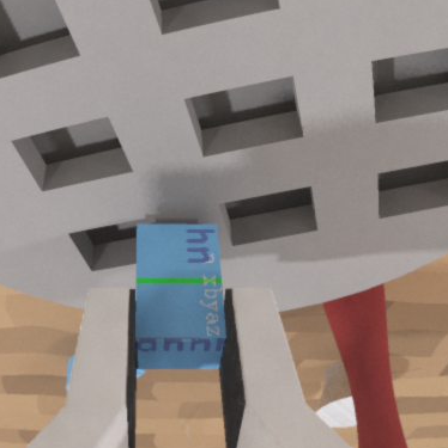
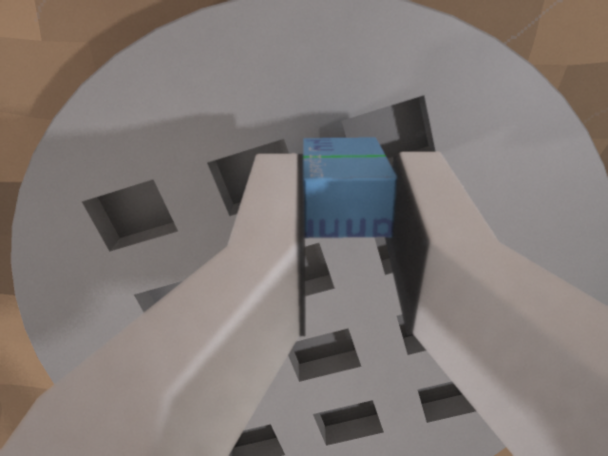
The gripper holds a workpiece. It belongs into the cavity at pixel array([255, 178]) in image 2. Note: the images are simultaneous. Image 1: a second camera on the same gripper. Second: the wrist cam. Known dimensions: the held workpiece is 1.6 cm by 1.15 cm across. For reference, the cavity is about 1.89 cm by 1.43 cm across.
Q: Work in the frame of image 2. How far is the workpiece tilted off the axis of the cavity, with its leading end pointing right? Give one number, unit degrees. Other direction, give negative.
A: 0

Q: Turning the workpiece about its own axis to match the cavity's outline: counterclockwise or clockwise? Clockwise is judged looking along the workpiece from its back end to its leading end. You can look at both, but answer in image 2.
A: counterclockwise

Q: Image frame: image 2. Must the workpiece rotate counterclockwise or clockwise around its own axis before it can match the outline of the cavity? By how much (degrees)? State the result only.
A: counterclockwise, 17 deg

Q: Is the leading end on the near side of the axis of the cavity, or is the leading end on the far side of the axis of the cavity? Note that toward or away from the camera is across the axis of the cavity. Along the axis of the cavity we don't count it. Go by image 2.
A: near side
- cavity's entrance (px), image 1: [270, 217]
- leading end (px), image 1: [175, 240]
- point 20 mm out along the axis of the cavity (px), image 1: [282, 298]
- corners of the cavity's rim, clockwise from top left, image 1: [218, 204], [311, 186], [317, 230], [232, 246]
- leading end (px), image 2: [339, 162]
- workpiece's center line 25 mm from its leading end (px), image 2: [348, 204]
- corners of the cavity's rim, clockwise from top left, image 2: [206, 162], [283, 138], [303, 194], [229, 216]
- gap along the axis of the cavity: 0.23 cm
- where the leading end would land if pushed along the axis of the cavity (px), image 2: [338, 159]
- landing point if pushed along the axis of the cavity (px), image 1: [175, 231]
